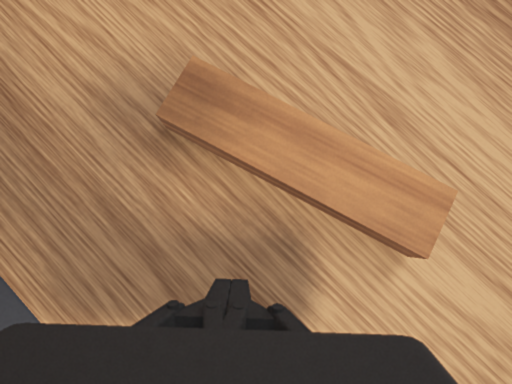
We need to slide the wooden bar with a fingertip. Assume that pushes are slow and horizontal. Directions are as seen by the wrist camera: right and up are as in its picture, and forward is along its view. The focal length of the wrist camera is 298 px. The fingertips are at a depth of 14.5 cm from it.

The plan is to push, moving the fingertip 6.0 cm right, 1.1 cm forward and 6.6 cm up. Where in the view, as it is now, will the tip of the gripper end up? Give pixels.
(347, 161)

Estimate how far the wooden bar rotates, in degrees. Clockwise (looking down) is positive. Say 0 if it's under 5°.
-27
